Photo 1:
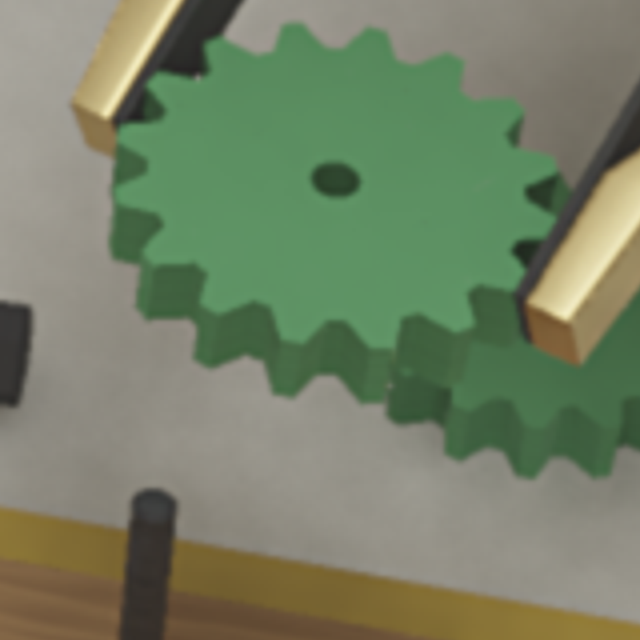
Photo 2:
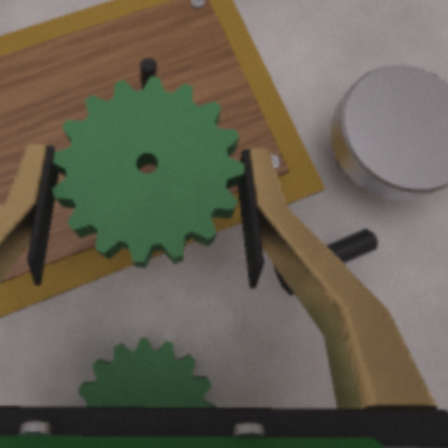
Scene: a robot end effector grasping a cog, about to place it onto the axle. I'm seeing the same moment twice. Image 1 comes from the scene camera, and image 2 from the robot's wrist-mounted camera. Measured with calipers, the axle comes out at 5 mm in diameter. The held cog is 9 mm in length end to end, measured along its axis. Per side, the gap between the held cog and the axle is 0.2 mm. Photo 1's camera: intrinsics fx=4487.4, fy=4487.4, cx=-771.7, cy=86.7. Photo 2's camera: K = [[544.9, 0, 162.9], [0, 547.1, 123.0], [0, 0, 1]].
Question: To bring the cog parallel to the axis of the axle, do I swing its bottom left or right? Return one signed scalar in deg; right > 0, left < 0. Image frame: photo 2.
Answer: -3
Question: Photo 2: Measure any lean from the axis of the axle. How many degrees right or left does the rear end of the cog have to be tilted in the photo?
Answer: 3° right.
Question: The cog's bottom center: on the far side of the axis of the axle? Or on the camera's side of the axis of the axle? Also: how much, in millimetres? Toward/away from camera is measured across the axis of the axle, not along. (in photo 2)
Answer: 37 mm to the camera's side
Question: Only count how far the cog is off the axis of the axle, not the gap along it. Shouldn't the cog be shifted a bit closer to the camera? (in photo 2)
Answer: No
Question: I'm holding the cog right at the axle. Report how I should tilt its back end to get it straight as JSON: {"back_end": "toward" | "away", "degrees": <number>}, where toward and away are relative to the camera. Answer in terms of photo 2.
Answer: {"back_end": "toward", "degrees": 4}
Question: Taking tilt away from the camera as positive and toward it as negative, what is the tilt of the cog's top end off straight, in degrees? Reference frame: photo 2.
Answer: +4°
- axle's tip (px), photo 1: (154, 500)
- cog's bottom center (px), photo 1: (326, 236)
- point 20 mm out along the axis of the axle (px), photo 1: (167, 371)
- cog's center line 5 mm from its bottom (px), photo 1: (331, 206)
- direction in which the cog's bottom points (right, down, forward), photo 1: [0.07, 0.68, 0.73]
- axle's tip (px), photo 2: (148, 64)
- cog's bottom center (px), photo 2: (149, 174)
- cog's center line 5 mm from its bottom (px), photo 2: (148, 168)
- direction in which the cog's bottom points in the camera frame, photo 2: [0.03, 0.39, 0.92]
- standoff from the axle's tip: 10 mm
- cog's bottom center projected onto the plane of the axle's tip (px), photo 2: (149, 183)
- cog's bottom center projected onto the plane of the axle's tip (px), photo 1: (317, 299)
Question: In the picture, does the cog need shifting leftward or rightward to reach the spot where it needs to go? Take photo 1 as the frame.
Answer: It needs shifting leftward.
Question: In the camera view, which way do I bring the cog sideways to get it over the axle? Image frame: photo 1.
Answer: To the left
